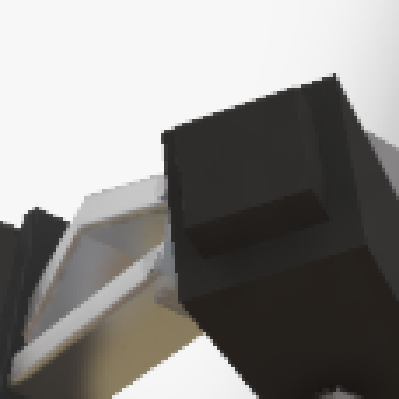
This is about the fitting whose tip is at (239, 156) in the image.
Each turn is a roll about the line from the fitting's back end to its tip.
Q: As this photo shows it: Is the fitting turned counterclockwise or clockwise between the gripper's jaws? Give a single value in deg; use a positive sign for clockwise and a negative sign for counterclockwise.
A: -14

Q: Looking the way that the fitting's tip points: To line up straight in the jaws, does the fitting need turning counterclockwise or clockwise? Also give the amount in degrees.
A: 14 degrees counterclockwise
